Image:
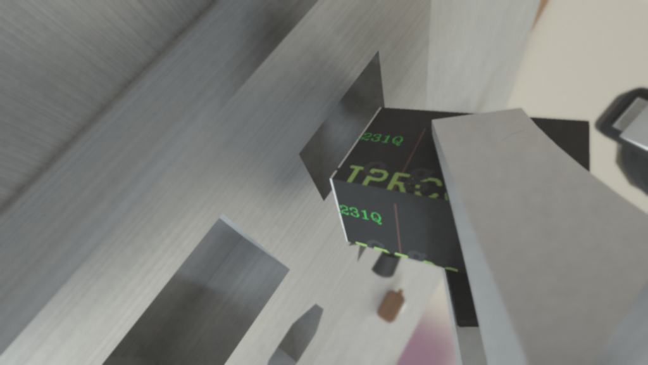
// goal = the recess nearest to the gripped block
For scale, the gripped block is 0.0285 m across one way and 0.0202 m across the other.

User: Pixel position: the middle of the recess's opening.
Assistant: (349, 130)
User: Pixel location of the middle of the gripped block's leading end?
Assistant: (362, 172)
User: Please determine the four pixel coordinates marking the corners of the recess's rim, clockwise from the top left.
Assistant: (378, 50), (385, 114), (323, 201), (298, 153)
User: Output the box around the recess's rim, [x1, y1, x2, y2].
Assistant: [298, 50, 385, 201]
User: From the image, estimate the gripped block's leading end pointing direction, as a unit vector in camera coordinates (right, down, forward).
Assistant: [-0.86, -0.17, 0.48]
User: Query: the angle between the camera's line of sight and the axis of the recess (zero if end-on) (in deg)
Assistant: 64°
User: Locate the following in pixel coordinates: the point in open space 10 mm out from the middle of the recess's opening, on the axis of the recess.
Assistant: (385, 146)
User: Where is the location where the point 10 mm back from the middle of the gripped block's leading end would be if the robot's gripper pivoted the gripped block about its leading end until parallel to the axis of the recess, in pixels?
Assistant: (398, 189)
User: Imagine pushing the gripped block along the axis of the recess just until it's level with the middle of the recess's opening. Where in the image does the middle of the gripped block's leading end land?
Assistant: (343, 163)
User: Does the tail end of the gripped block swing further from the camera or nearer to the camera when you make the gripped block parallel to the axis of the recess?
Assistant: further
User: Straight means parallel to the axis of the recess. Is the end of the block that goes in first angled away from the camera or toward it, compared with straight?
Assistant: away
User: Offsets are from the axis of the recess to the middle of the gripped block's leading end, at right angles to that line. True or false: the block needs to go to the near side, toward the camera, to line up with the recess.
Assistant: True
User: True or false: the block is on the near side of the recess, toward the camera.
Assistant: False
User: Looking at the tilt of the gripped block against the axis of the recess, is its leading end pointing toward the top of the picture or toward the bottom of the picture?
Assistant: down
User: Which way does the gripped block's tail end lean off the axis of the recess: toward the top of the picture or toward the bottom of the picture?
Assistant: up
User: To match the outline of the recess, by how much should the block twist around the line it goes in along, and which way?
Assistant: Anticlockwise, 18°.
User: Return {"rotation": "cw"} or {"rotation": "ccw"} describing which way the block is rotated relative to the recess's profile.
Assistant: {"rotation": "cw"}
